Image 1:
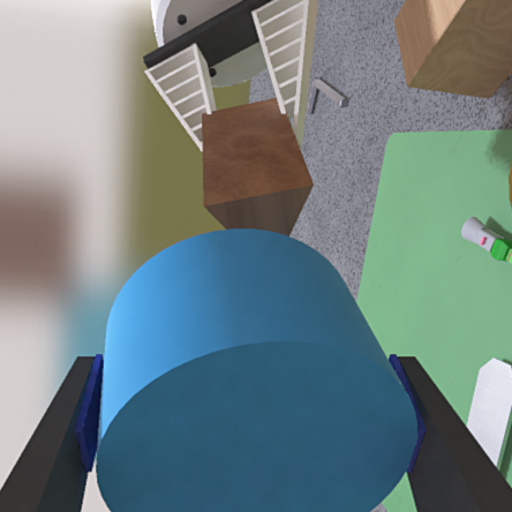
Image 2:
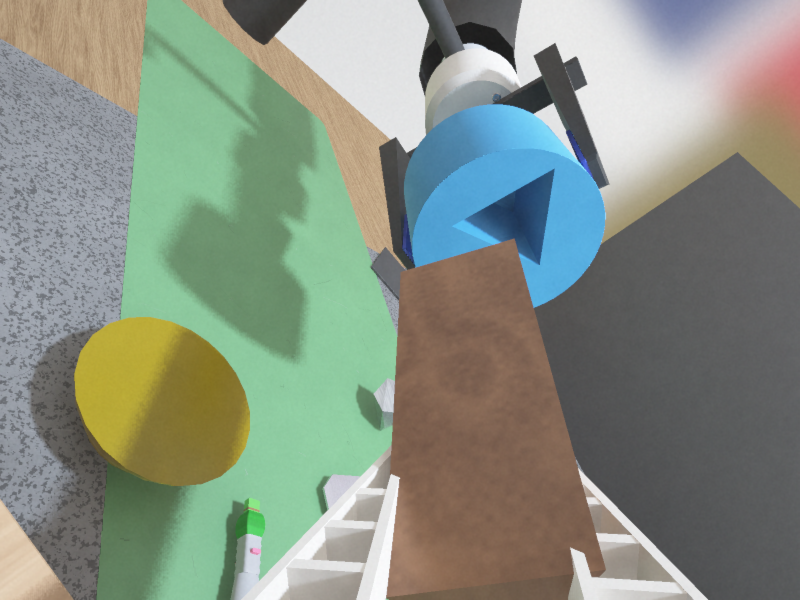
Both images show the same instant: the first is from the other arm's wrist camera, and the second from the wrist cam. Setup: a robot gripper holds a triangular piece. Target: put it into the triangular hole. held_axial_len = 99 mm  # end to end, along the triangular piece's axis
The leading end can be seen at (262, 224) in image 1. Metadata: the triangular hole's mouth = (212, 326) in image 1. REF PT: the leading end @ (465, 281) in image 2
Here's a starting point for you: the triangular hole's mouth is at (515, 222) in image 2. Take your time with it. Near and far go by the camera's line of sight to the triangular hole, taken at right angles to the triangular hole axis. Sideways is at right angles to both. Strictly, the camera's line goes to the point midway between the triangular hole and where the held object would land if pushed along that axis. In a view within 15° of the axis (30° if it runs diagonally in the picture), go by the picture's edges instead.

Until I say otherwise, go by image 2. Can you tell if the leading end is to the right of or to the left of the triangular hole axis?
left
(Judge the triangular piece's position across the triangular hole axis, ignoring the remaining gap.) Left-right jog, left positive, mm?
-24.1 mm
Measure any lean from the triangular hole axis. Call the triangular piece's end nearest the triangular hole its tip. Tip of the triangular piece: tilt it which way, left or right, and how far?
5° to the left
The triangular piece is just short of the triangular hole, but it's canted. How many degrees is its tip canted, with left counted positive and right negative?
-5°
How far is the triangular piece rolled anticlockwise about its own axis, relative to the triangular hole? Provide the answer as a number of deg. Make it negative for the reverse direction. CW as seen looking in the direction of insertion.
-11
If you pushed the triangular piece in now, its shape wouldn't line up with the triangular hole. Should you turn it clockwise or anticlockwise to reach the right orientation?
Turn it anticlockwise.
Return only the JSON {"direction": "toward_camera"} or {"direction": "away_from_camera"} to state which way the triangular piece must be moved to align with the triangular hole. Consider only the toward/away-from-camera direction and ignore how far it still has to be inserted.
{"direction": "away_from_camera"}
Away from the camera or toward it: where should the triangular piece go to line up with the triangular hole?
Away from it
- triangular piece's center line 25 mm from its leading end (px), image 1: (256, 193)
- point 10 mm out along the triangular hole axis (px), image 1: (209, 308)
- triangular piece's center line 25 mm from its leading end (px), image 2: (471, 332)
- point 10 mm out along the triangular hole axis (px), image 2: (521, 235)
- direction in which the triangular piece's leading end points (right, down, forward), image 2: [0.03, -0.62, 0.78]
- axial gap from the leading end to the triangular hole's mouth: 39.5 mm
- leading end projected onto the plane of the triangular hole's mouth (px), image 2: (449, 223)
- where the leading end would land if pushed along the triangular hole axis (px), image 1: (286, 282)
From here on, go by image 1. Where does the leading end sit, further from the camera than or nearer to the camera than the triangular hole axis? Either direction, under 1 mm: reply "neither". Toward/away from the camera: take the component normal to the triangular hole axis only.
nearer
